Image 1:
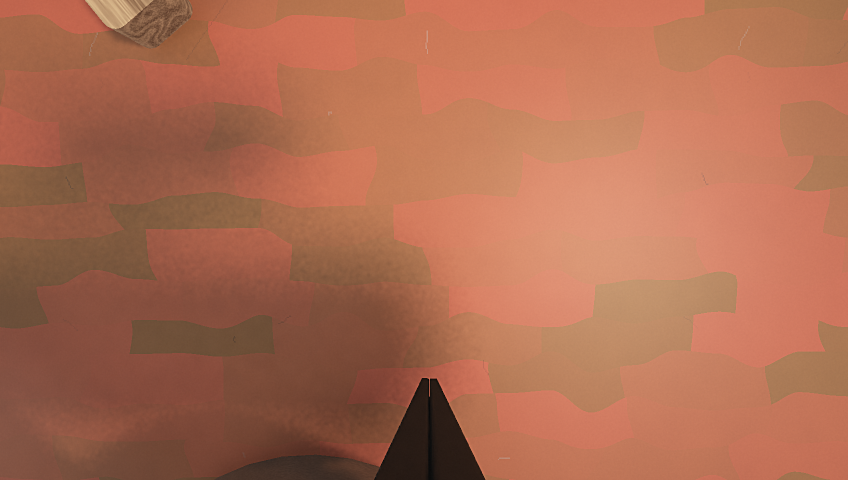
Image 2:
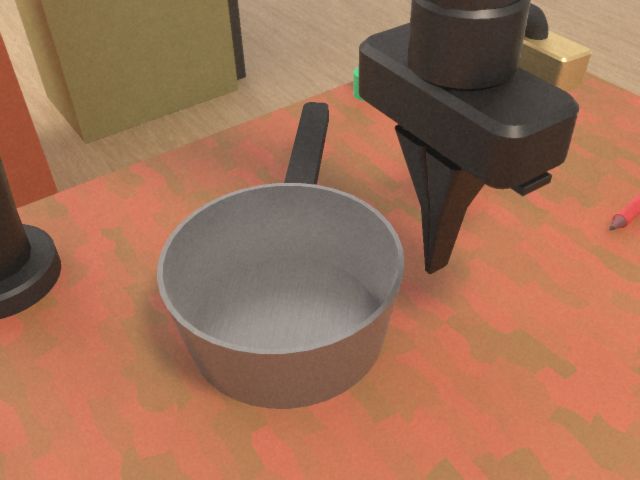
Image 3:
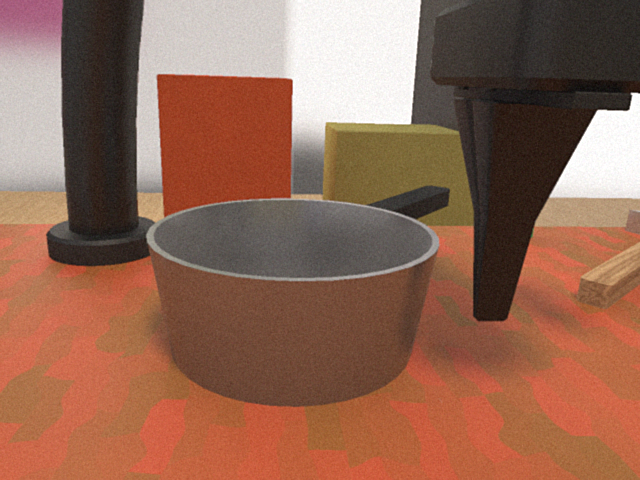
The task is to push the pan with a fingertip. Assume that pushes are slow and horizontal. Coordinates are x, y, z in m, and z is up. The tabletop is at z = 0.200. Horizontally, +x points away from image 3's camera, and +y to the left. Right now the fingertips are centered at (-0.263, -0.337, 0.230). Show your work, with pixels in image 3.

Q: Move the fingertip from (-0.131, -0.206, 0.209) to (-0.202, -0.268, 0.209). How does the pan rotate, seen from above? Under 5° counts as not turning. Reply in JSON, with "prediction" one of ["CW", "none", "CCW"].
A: Center of mass: (300, 295)
Path: (264, 264) to (350, 305)
Looking along the push, its line passes 0.040 m left of the center of mass.
Pushing on the left turns it clockwise.
Answer: {"prediction": "CW"}
